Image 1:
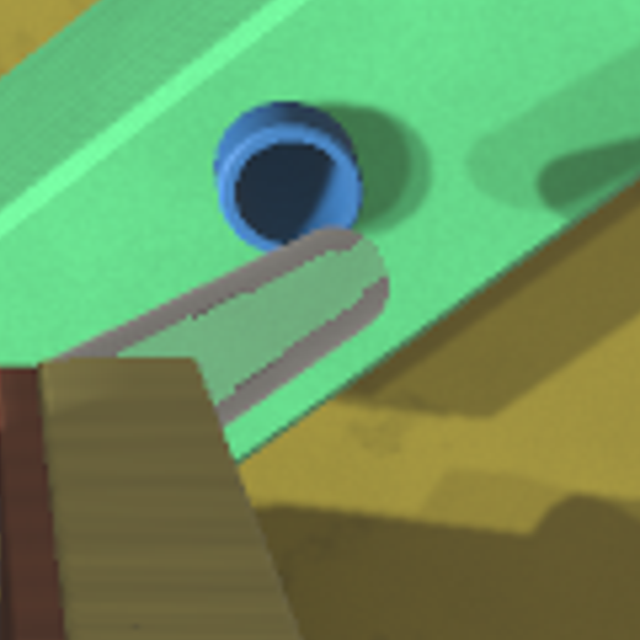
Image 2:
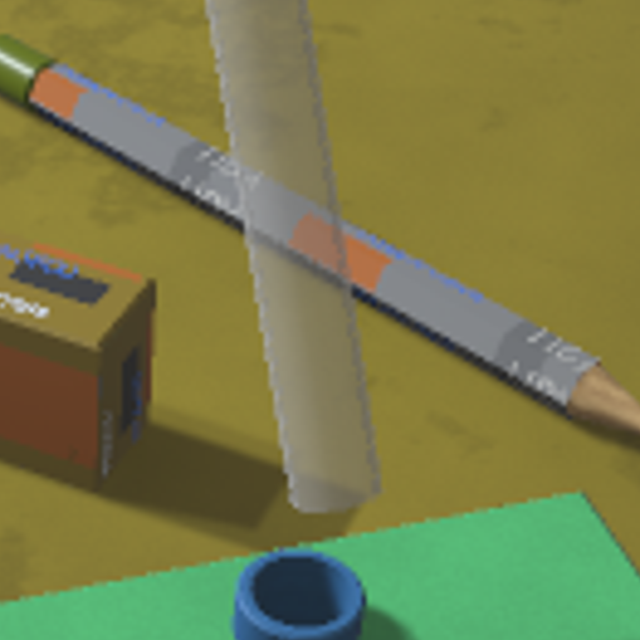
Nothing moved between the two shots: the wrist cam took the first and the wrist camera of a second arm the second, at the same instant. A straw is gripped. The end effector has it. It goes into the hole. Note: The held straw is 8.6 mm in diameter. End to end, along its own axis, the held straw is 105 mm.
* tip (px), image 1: [338, 279]
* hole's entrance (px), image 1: [291, 193]
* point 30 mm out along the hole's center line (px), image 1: [334, 379]
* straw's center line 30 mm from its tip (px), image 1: [228, 344]
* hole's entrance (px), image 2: [301, 591]
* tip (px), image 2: [337, 497]
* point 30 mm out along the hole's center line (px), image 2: [333, 352]
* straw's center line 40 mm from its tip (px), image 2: [267, 65]
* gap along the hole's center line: 14.0 mm
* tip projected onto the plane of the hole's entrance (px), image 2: [321, 602]
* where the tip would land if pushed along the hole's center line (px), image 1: [317, 199]
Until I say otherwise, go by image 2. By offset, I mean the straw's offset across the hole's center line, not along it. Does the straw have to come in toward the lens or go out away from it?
out
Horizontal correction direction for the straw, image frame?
left
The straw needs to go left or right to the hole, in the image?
Left
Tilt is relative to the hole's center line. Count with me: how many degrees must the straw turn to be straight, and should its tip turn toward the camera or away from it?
25 degrees, away from the camera.
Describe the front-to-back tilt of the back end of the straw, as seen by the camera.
Leaning away from the camera
